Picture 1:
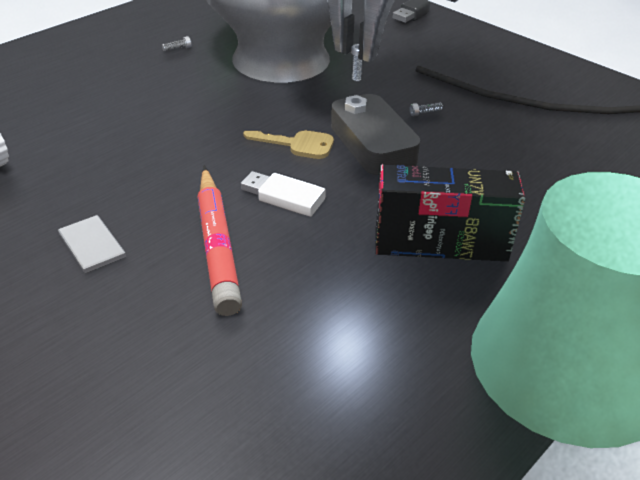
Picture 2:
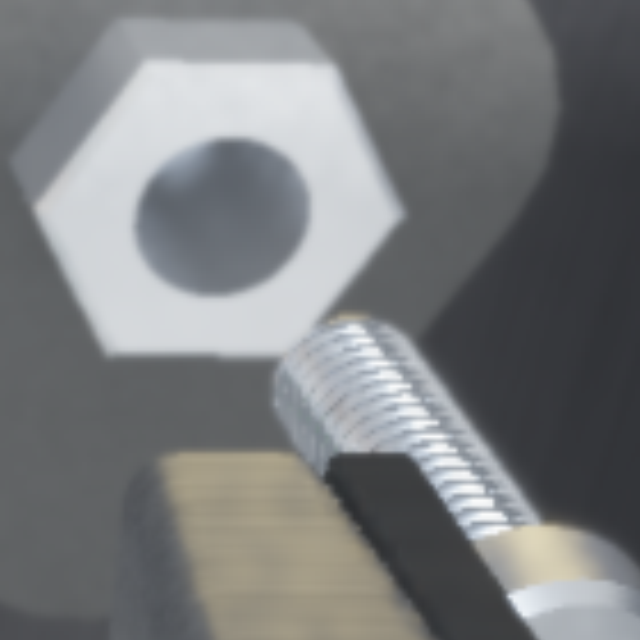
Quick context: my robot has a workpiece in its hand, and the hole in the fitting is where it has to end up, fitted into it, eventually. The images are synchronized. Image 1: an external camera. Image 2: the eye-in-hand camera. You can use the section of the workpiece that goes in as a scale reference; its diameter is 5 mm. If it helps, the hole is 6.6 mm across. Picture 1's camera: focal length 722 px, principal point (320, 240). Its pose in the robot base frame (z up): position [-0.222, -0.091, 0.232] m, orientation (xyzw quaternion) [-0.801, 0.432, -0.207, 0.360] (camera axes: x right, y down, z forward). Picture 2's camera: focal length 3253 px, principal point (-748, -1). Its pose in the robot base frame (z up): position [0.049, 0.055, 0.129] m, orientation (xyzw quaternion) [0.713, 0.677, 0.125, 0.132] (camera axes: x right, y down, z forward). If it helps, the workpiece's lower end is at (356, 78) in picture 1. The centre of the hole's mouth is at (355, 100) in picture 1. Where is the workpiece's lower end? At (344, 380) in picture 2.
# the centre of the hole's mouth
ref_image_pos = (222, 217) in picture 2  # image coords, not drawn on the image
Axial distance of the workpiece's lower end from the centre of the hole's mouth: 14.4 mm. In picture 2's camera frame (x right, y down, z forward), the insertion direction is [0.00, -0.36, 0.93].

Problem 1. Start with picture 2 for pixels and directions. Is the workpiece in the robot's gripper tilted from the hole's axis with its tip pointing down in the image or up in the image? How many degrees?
0.1 degrees down
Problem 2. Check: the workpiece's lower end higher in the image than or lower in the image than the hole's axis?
higher
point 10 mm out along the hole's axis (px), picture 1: (356, 85)
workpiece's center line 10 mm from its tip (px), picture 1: (357, 62)
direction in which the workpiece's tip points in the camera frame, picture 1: [-0.02, 0.75, 0.66]
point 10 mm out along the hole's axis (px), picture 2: (303, 340)
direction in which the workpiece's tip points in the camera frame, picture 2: [0.00, -0.36, 0.93]
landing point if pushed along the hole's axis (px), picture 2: (222, 199)
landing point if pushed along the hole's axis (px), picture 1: (355, 101)
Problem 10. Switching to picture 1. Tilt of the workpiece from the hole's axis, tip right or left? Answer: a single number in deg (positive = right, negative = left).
0.0
